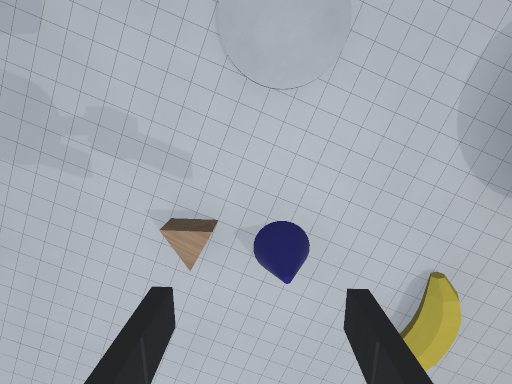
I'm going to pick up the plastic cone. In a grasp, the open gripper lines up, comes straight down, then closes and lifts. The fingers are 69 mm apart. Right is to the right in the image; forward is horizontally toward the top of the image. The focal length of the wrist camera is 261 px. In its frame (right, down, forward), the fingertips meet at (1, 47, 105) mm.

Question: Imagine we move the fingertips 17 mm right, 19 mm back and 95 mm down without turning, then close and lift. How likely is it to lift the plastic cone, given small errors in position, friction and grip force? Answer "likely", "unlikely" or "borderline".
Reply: borderline
